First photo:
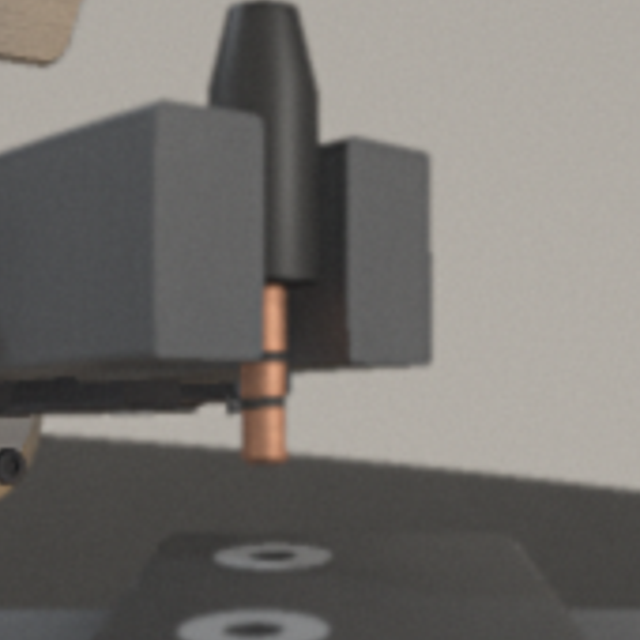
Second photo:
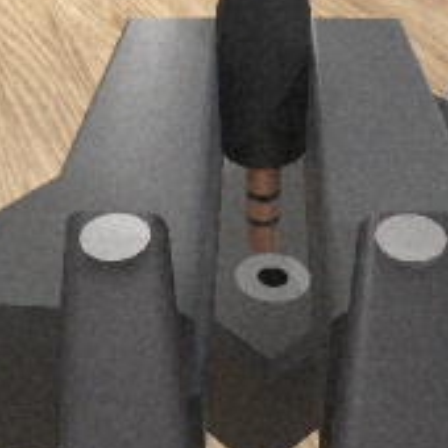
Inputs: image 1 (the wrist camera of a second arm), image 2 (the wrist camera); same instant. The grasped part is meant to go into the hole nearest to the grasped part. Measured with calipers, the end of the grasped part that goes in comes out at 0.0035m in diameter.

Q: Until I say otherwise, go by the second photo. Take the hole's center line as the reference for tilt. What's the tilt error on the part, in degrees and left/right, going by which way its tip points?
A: 3° right

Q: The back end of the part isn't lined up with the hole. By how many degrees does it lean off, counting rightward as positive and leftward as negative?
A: -3°

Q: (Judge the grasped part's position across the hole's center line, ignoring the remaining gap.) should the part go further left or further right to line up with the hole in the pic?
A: further right

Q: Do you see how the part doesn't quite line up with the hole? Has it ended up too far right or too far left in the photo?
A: It's ended up too far left.

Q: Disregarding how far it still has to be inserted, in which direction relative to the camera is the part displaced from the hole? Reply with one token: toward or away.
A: toward

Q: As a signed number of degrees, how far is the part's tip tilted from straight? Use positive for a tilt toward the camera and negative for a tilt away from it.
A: -4°

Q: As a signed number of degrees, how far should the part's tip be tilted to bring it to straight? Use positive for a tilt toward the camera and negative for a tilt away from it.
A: +4°

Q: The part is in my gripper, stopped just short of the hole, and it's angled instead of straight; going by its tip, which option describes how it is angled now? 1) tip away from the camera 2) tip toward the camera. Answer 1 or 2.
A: 1
